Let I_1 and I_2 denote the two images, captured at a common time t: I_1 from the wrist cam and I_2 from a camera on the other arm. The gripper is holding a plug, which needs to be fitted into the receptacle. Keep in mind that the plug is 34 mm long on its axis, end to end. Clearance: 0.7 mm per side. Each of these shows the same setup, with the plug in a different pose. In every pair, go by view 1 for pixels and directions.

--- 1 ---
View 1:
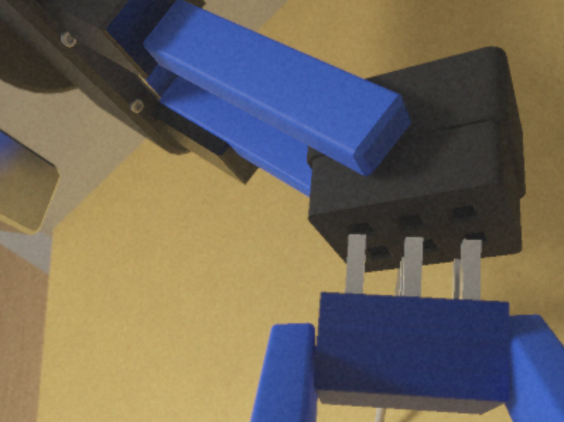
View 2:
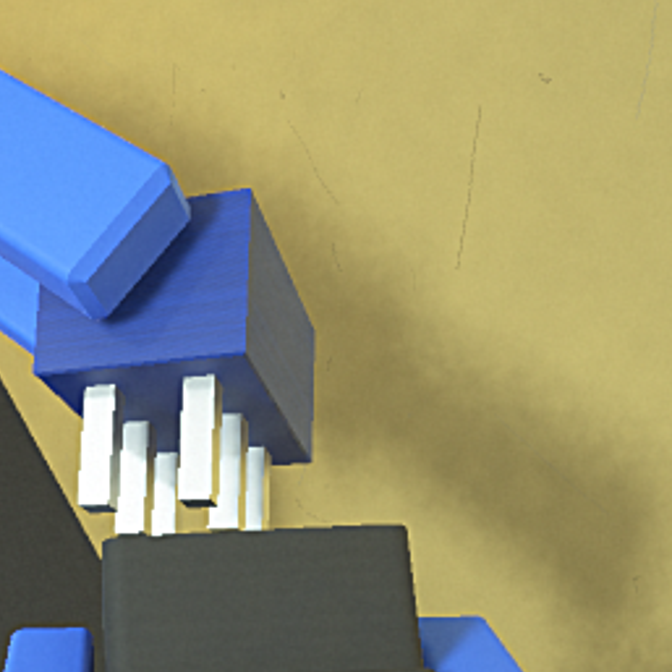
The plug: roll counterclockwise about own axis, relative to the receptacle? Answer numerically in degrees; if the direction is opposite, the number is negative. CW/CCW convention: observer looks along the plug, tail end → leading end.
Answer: -21
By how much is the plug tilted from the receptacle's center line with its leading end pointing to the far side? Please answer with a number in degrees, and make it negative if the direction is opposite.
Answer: -7
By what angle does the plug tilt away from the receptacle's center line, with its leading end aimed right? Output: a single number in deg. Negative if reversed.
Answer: +1
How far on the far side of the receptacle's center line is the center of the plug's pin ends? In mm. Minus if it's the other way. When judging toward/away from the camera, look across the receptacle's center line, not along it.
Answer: -6.0

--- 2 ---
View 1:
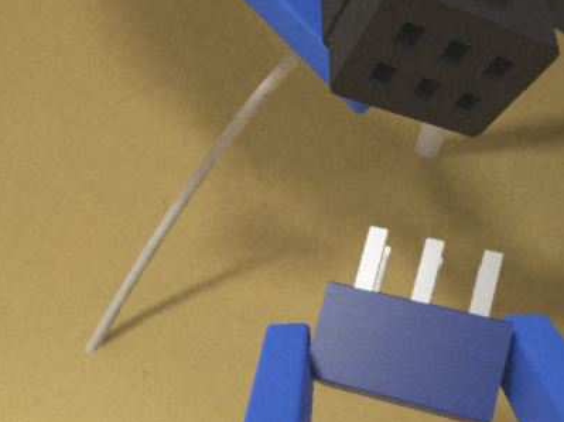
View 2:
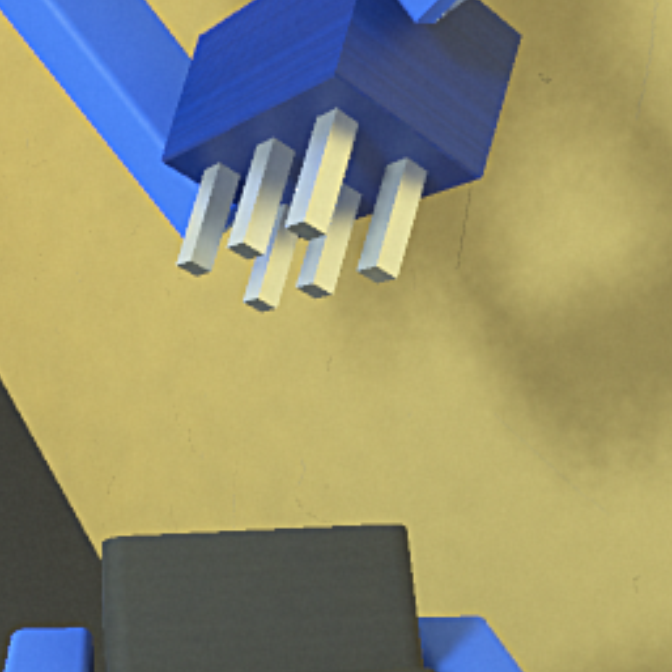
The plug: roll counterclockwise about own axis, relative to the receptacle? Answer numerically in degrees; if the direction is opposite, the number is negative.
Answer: +32
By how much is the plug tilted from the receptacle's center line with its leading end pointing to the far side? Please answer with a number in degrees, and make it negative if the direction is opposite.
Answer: -10
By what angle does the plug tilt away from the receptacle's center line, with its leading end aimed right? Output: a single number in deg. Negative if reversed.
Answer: +19
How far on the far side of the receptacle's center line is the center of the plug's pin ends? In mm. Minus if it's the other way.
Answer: +7.4

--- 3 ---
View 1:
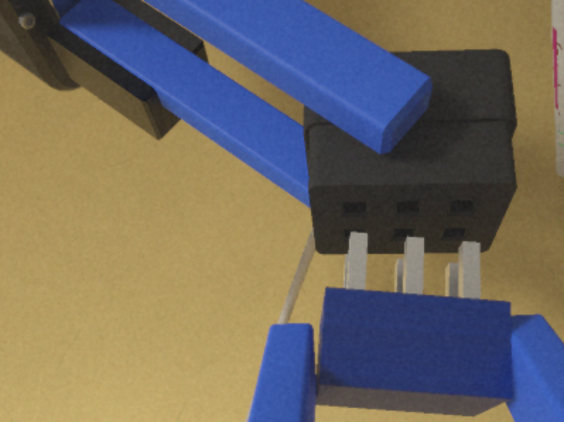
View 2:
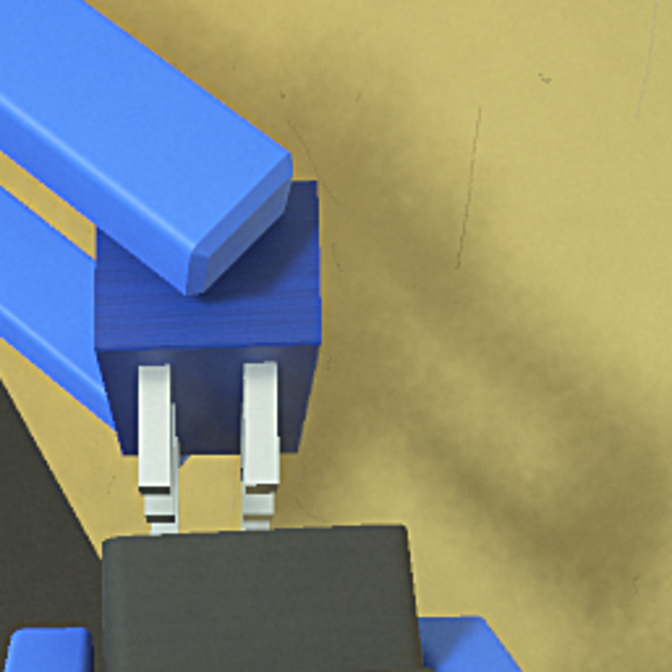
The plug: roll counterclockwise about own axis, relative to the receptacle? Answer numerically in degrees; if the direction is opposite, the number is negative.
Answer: -6
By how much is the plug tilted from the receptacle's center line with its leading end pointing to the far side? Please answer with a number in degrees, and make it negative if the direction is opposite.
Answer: -3
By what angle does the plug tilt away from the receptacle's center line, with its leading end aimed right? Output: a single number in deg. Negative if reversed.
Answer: +4
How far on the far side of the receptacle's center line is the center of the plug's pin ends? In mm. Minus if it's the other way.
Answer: -2.3

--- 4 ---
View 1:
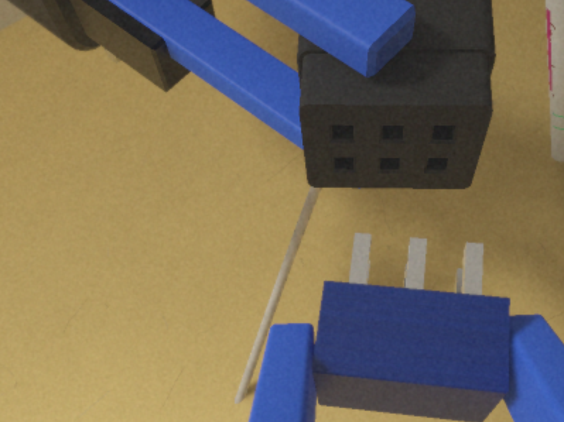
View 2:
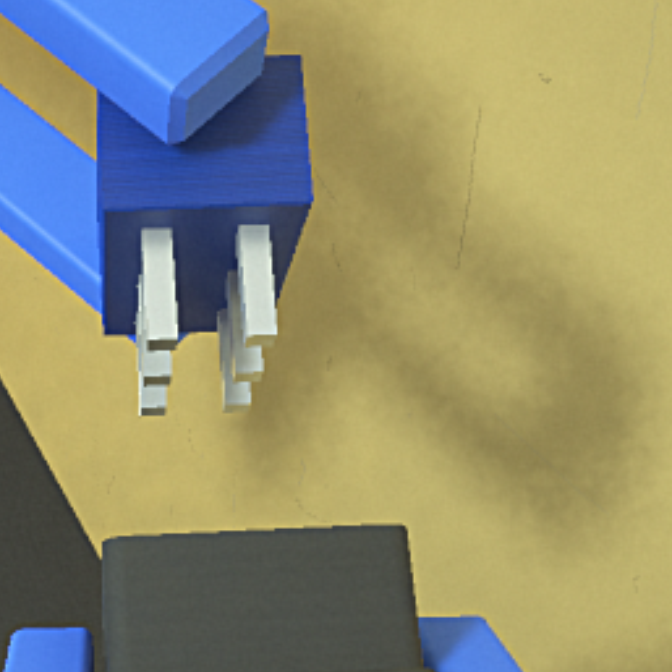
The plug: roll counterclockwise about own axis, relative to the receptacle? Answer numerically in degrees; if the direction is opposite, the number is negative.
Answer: 0
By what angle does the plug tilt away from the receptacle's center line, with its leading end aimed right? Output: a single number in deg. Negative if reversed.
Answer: +5
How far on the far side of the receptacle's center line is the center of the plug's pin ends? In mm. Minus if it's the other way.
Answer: -0.8

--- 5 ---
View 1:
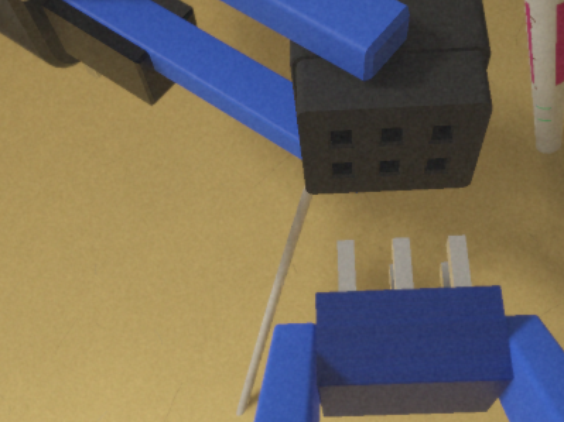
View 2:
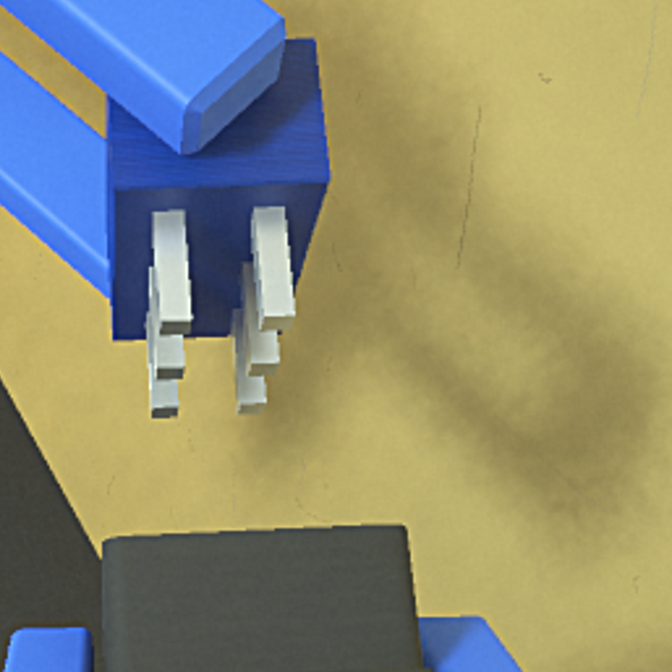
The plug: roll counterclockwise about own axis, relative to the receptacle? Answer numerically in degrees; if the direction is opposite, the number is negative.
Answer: 0
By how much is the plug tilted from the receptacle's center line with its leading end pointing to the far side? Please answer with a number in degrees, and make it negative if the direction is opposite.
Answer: 0
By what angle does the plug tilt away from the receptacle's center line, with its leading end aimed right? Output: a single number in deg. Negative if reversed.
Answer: 0
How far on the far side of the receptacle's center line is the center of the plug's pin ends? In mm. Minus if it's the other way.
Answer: 0.0

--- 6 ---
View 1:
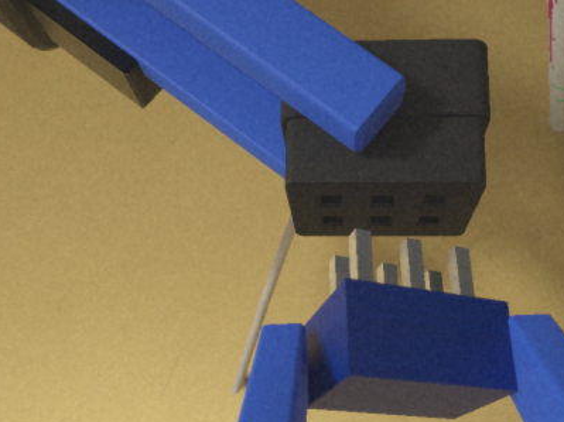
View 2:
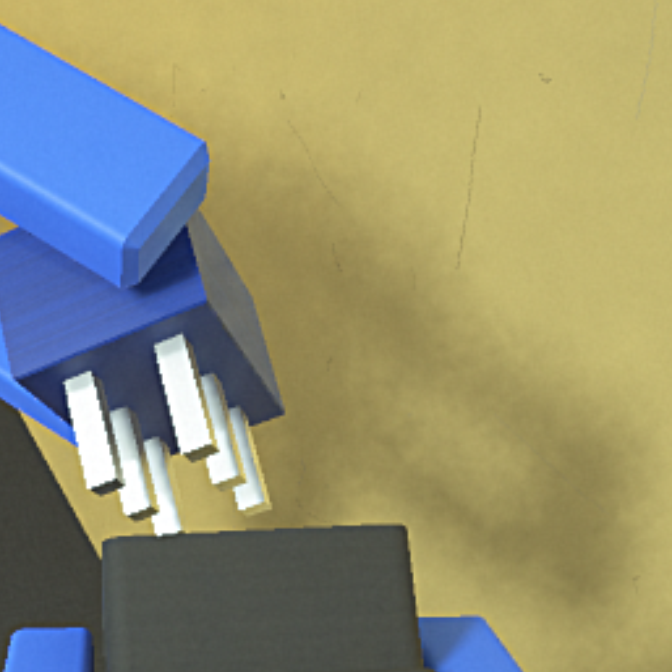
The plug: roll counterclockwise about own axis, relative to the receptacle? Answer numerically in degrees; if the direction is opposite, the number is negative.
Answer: -23
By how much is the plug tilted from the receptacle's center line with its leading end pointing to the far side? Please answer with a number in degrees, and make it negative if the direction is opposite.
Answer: +9
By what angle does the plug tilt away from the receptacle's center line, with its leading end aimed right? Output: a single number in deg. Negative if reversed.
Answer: -3
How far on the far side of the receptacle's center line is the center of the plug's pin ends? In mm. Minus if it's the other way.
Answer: -4.5
